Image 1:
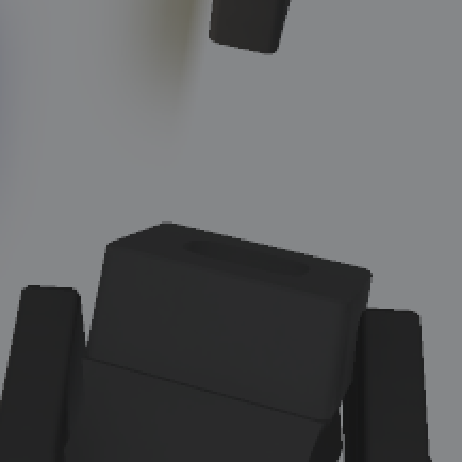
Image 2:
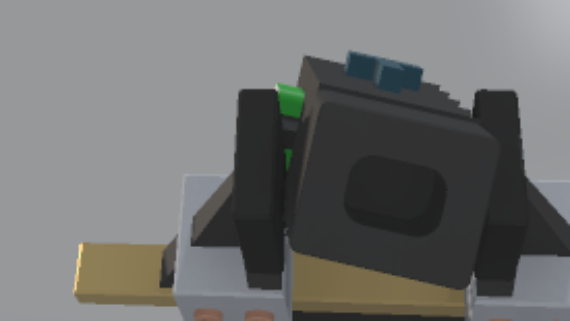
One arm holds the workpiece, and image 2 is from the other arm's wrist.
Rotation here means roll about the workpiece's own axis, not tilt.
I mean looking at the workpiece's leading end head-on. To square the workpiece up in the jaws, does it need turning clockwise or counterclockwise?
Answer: Counterclockwise
